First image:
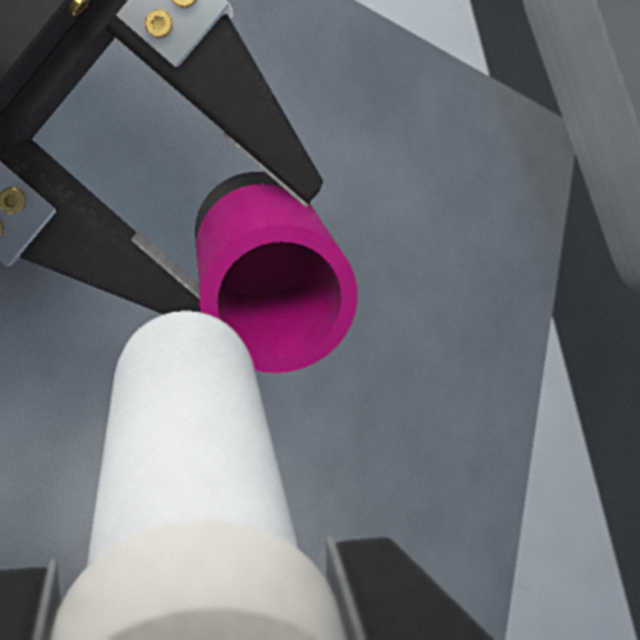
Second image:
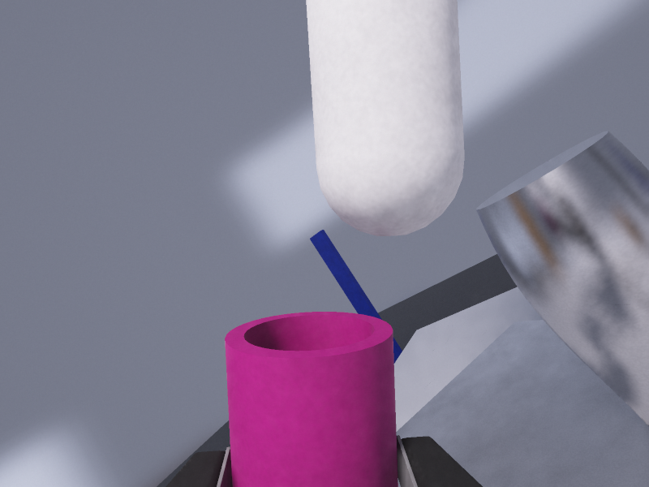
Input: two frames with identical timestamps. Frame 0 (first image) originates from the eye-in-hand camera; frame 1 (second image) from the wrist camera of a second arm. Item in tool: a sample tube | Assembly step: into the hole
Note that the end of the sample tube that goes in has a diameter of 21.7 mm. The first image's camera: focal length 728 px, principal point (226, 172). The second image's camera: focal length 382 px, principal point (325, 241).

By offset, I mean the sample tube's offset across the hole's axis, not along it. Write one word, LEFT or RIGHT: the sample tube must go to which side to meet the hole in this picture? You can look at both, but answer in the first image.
RIGHT
